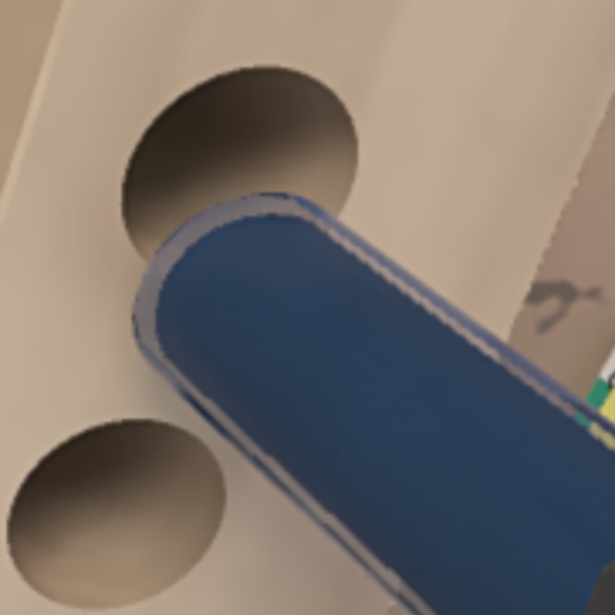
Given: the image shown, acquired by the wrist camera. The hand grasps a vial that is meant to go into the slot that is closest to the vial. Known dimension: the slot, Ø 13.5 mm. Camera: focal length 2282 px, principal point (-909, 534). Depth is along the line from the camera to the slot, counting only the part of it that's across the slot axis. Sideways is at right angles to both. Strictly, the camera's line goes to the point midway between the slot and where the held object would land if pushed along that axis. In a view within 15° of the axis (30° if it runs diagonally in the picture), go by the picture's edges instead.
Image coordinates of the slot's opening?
(239, 179)
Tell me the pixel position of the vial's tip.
(231, 286)
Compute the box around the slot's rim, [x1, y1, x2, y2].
[121, 66, 358, 287]
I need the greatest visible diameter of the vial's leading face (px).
212 px
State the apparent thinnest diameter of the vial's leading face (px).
153 px
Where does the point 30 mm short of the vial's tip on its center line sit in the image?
(551, 556)
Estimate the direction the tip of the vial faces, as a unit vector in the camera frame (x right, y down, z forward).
[-0.08, -0.52, 0.85]
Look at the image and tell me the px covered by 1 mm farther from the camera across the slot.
15.2
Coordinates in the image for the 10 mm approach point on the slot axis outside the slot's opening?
(318, 237)
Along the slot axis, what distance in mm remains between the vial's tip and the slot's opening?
2.8 mm
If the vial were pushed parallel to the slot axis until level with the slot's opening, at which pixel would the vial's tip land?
(211, 269)
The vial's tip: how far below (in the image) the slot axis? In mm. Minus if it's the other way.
4.8
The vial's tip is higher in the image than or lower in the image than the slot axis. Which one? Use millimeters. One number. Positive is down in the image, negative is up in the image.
4.8
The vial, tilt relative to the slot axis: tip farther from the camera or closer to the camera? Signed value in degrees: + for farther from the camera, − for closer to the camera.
-7
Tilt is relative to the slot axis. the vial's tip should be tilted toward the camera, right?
no
